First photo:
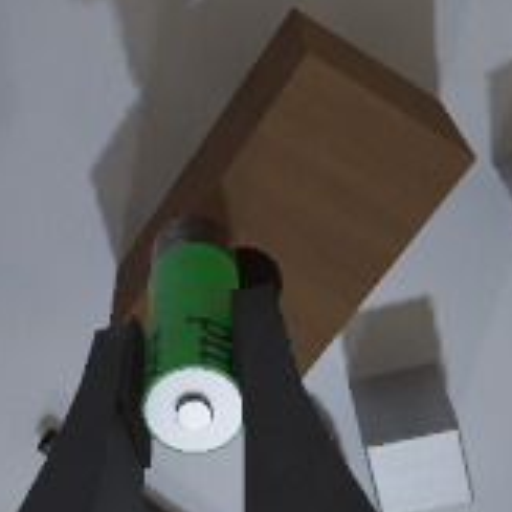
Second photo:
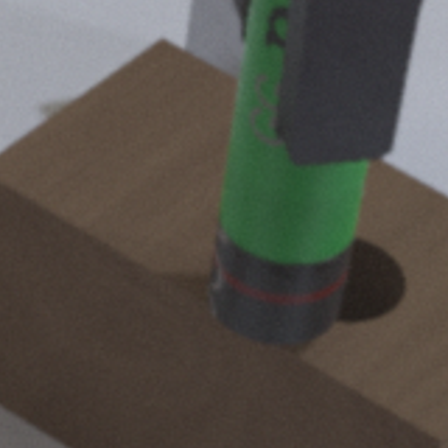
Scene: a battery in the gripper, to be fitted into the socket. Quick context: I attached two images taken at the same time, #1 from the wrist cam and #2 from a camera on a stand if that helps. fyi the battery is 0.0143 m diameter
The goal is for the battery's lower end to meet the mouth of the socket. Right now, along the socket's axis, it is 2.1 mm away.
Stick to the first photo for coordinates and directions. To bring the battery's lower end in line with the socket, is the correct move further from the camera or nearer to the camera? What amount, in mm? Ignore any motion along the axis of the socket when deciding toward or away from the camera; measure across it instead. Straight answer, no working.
further, 7.4 mm

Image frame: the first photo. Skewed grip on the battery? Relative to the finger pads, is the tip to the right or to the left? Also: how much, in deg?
0°
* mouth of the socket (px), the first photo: (240, 284)
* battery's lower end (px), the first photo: (193, 253)
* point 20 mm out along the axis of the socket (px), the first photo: (244, 339)
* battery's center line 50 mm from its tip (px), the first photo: (194, 410)
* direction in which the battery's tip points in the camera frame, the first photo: [0.05, -0.44, 0.90]
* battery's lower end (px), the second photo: (272, 302)
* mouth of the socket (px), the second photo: (339, 277)
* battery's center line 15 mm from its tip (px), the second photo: (291, 191)
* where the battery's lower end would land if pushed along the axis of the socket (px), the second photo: (270, 317)
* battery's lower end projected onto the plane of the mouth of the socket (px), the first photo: (193, 248)

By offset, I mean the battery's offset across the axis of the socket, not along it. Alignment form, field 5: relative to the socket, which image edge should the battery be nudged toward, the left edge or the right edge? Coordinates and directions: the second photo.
Right edge
